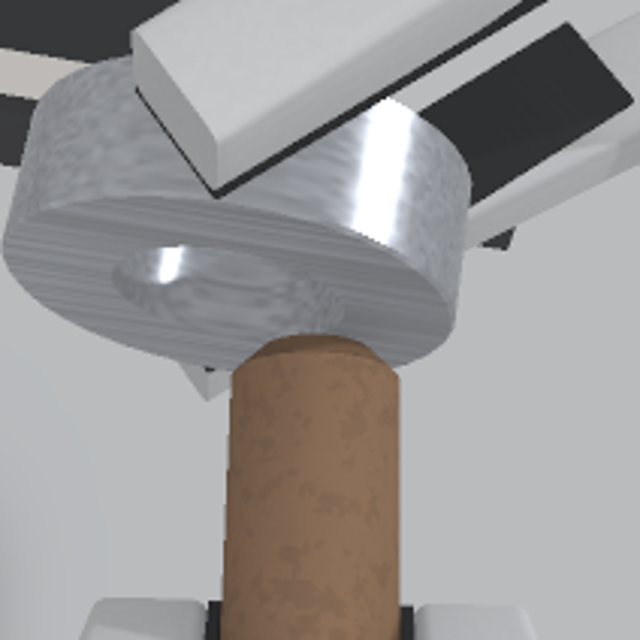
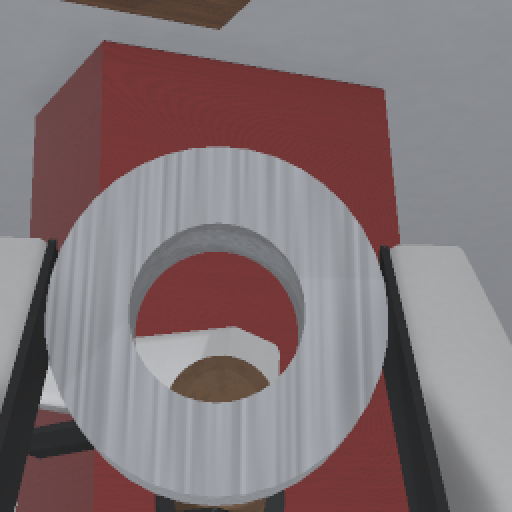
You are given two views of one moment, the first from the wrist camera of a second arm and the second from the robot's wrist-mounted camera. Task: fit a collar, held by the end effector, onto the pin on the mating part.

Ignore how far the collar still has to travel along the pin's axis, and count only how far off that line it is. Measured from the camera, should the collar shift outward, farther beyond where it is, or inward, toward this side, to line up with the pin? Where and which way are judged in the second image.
Inward
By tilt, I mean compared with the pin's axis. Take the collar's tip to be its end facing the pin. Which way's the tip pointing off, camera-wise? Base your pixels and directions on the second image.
Away from the camera.
